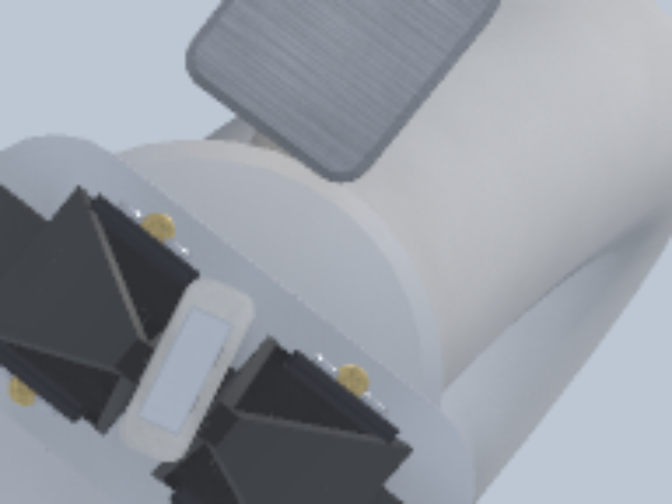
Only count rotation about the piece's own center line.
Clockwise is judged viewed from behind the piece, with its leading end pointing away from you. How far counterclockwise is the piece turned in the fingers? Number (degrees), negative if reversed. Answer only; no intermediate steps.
-14
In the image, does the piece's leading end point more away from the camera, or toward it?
toward
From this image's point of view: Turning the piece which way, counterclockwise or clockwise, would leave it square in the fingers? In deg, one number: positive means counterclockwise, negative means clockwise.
-14
